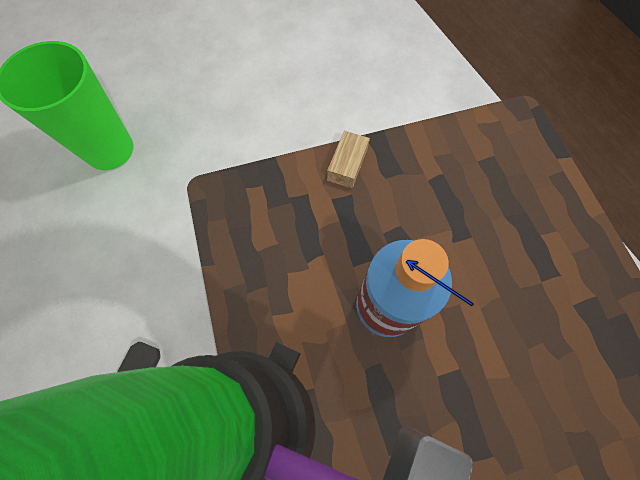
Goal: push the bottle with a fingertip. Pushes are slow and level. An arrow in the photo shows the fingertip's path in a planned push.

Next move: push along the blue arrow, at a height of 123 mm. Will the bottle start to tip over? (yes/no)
yes
